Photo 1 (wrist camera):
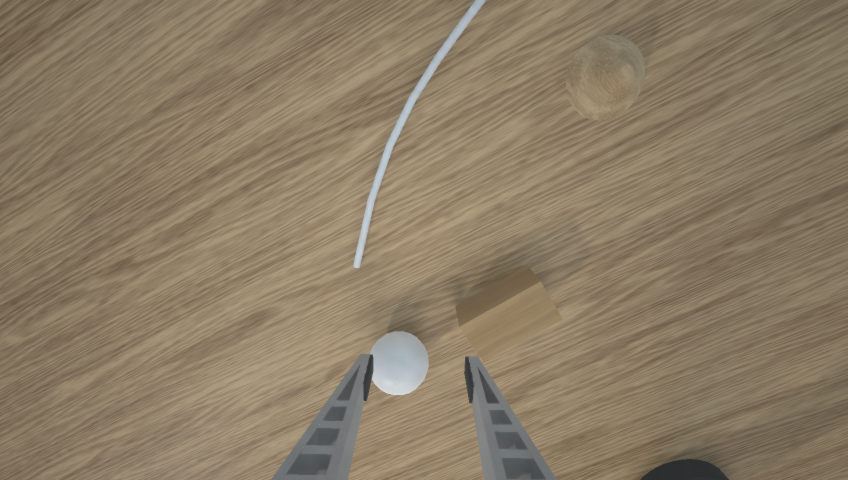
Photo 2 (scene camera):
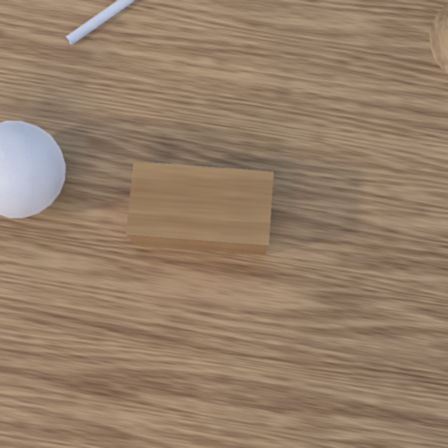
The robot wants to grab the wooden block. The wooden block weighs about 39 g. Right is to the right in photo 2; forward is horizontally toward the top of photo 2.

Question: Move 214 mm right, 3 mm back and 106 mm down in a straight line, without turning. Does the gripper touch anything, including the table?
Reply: No
